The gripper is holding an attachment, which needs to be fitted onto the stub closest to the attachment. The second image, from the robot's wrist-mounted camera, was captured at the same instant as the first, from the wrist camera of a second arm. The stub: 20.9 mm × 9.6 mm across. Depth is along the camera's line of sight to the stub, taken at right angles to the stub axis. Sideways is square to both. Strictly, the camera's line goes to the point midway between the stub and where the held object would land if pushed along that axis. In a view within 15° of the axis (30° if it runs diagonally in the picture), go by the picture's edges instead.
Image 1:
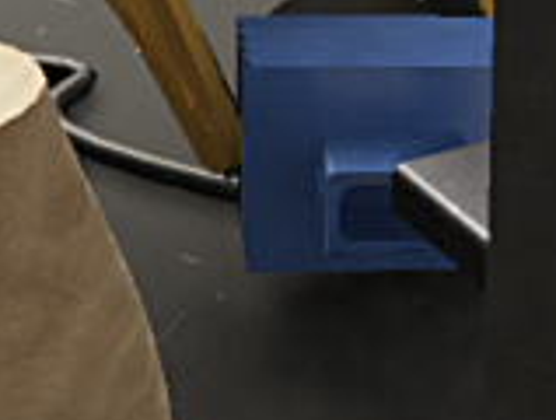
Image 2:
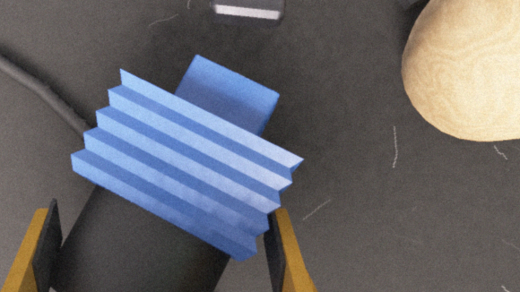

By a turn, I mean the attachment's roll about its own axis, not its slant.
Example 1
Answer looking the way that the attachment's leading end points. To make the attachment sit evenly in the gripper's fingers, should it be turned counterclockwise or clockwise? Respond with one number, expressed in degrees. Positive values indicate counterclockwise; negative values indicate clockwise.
-4
